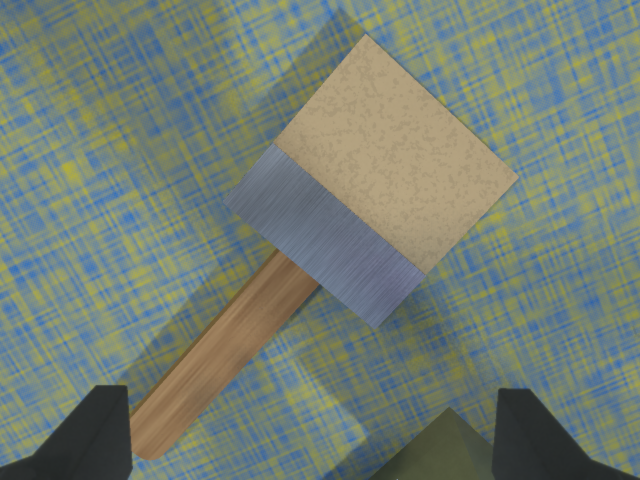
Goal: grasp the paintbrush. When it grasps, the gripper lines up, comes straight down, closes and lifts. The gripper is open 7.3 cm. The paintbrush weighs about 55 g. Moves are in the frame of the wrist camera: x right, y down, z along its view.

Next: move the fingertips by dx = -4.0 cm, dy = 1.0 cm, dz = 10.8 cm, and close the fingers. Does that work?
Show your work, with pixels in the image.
Open fingertips: (108, 369) and (305, 371)
Their height above the table: 0.4 cm
Way in: clear.
The fingers overlap it by 0.8 cm from their tips.
Width at the pads: 3.8 cm
Once gripped, the pads press on it head-on.
Weight: about 55 g
Center of mass: (318, 242), 6.5 cm horizontally from the middle of where it's gripped
The pads can hold that.
Answer: Yes

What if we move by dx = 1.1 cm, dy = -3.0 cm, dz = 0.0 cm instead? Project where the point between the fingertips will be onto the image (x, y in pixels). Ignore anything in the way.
(367, 280)

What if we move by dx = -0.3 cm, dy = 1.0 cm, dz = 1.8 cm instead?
(300, 450)

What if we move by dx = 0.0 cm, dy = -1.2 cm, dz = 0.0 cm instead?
(312, 372)

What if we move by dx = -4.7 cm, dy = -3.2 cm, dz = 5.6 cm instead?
(153, 261)

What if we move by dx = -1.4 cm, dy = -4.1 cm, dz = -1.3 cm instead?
(236, 221)

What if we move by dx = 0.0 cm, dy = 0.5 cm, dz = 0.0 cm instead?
(312, 453)
